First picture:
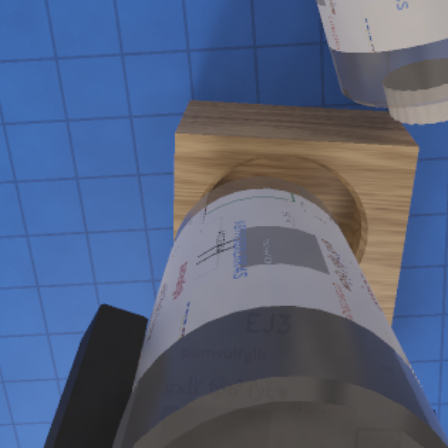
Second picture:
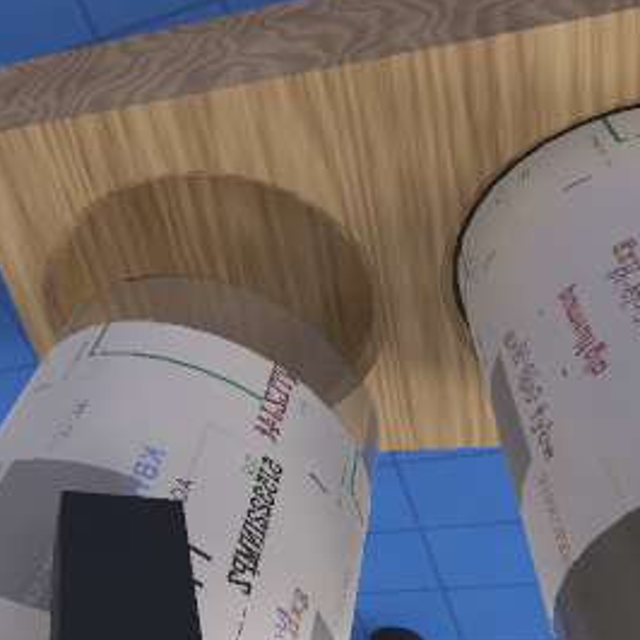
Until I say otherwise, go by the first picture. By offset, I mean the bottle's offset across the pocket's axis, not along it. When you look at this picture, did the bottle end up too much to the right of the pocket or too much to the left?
left
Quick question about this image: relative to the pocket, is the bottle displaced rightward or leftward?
It's displaced leftward.
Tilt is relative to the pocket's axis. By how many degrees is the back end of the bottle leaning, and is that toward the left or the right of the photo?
3°, toward the right.
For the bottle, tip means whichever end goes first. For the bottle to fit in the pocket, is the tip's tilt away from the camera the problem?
Yes
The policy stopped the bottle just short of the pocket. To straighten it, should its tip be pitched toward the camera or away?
Its tip should be pitched toward the camera.
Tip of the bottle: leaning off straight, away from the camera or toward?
Away
